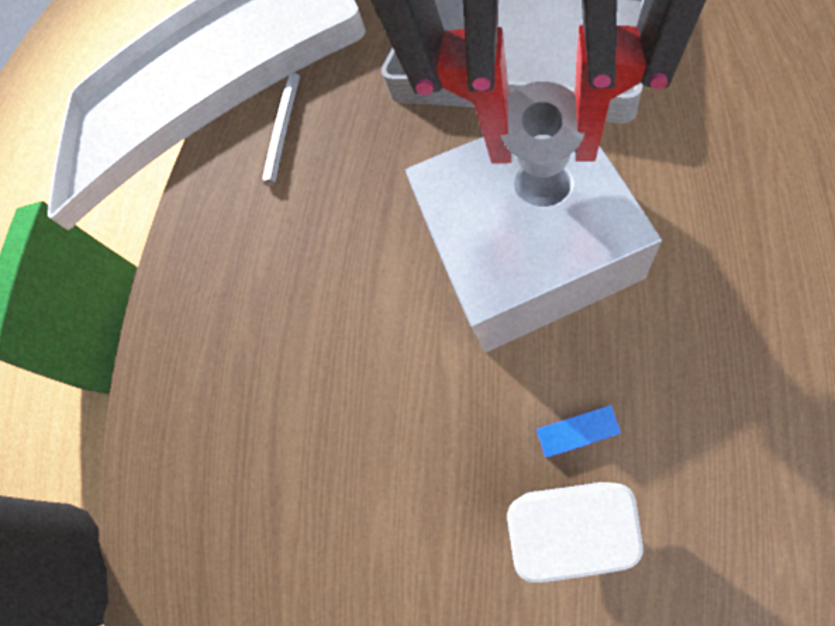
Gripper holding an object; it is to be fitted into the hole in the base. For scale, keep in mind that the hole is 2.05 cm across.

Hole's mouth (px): (543, 182)
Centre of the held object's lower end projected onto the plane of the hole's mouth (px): (543, 168)
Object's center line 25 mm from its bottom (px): (542, 125)
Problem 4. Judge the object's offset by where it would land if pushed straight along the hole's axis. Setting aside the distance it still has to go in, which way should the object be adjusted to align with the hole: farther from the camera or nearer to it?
Nearer
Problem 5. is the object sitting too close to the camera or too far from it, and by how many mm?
too far from the camera, 6 mm
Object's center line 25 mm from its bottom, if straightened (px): (542, 103)
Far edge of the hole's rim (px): (543, 160)
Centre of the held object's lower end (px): (543, 150)
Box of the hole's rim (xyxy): [516, 160, 571, 205]
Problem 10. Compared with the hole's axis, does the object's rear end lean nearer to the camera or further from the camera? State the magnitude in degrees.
Nearer, 19°
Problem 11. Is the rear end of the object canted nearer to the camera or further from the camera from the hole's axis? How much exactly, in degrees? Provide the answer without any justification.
Nearer, 19°
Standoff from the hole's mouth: 11 mm
